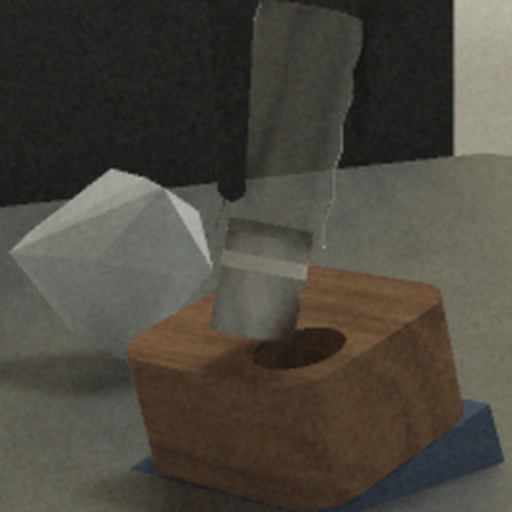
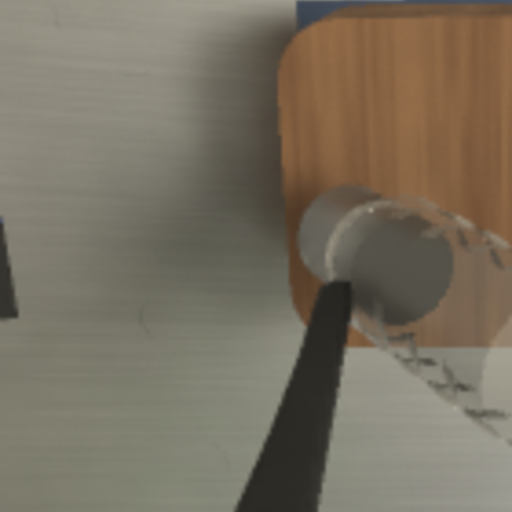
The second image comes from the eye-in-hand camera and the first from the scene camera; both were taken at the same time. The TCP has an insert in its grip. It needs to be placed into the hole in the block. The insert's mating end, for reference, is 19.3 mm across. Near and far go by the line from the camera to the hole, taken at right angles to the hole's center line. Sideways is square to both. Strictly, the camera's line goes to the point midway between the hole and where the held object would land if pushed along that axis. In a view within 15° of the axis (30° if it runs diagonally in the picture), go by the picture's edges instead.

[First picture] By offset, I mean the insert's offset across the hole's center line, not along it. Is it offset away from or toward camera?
Away

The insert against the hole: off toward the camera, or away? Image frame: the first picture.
away

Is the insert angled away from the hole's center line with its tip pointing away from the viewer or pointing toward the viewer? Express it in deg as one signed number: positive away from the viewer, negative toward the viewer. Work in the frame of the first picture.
-20

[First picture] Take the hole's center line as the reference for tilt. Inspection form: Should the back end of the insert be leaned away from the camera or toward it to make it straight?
The back end should be leaned 20° toward the camera.

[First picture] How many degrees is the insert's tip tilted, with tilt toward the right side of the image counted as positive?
-23°

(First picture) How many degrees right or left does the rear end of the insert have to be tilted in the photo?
23° left.
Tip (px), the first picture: [251, 336]
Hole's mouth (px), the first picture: [298, 348]
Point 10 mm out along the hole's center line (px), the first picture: [289, 307]
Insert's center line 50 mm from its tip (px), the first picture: [291, 118]
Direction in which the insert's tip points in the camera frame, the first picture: [-0.18, 0.98, -0.02]
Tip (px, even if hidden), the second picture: [345, 233]
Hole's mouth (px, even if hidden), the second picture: [382, 266]
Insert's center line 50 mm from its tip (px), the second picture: [471, 315]
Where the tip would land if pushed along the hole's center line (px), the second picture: [348, 227]
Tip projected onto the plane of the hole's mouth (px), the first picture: [255, 355]

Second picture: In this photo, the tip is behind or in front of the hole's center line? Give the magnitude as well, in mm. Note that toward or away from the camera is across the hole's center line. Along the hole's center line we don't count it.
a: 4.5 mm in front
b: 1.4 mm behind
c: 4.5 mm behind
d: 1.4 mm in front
a
